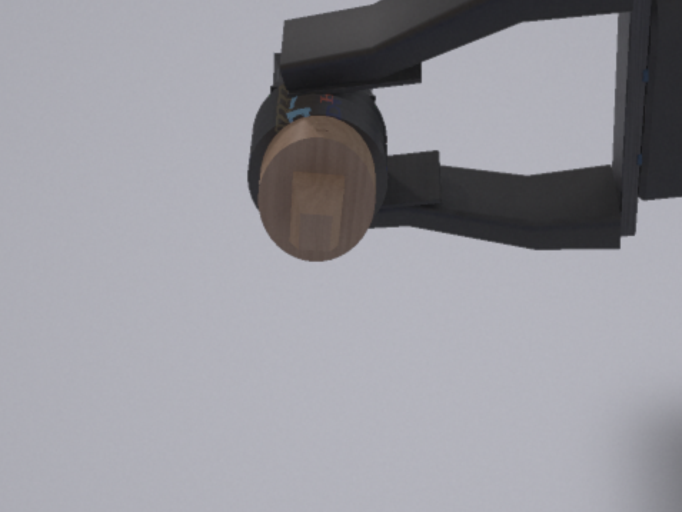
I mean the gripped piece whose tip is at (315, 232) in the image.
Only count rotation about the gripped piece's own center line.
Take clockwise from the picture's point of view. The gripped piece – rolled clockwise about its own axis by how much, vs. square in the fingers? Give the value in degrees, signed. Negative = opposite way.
15.5
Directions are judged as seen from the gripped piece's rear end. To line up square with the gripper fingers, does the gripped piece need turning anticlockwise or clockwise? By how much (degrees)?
clockwise, 15.5 degrees
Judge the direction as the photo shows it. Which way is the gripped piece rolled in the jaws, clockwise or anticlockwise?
clockwise
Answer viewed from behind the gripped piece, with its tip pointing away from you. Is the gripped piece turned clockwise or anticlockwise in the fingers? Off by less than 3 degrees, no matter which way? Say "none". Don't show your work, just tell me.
anticlockwise
